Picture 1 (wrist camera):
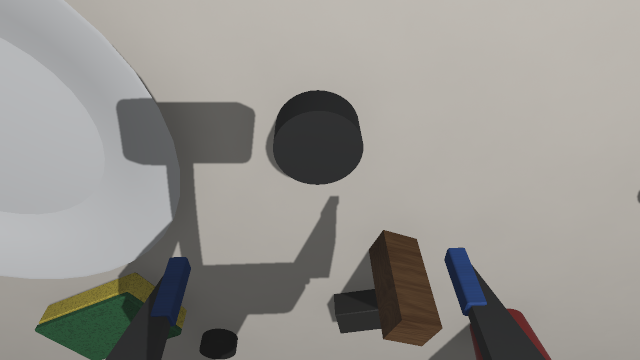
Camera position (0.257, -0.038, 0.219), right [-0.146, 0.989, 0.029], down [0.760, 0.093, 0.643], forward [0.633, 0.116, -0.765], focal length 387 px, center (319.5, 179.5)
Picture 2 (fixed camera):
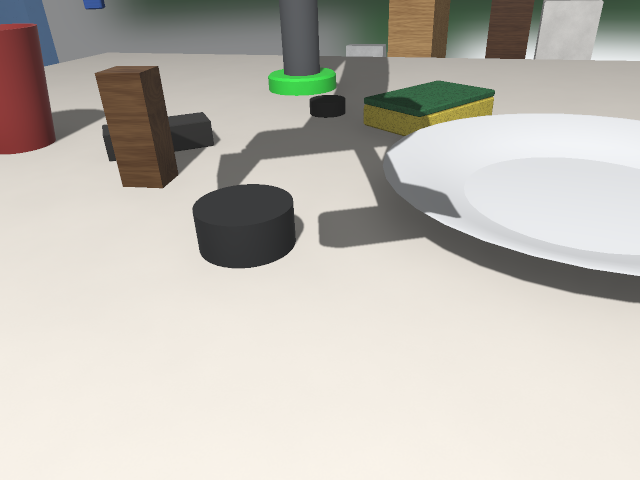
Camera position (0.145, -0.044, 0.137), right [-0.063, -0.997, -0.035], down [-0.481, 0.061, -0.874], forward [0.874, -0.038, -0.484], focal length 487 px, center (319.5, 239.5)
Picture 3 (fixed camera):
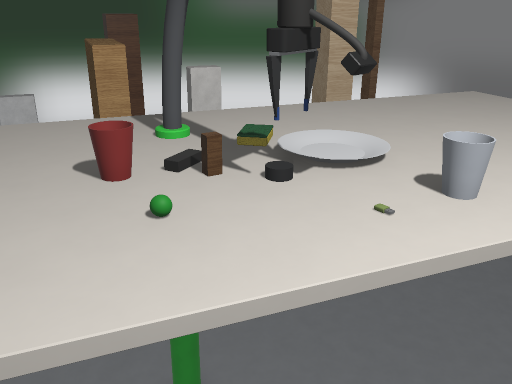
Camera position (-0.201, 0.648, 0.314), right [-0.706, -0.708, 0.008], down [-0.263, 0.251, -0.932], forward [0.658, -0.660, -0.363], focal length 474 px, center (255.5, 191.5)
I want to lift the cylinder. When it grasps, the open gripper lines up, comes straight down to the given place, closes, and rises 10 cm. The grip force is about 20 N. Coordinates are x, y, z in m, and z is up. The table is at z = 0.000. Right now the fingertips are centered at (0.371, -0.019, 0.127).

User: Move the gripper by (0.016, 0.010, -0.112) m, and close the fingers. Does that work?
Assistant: Yes

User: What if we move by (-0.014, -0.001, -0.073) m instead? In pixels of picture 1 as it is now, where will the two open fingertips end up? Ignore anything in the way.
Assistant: (220, 126) and (413, 120)

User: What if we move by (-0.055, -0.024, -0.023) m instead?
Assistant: (117, 95) and (414, 86)

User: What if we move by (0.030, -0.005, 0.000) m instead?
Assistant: (182, 305) and (409, 297)

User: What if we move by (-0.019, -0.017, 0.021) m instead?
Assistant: (110, 276) and (434, 265)

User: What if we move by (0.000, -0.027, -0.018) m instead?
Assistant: (131, 221) and (370, 214)

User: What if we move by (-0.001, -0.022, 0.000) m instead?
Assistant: (127, 256) and (389, 247)
